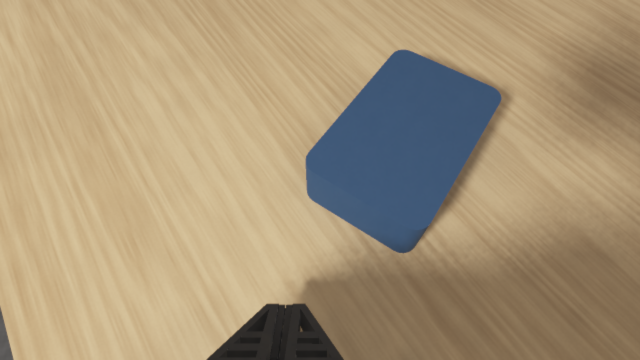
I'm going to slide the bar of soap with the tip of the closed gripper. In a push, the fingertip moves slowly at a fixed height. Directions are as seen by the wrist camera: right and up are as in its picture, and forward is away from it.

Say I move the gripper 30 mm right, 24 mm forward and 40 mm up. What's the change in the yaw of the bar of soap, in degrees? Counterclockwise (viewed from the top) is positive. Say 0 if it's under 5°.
0

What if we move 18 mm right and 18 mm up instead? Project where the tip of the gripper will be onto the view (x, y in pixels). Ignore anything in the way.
(340, 257)

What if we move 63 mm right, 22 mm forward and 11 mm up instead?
(452, 262)
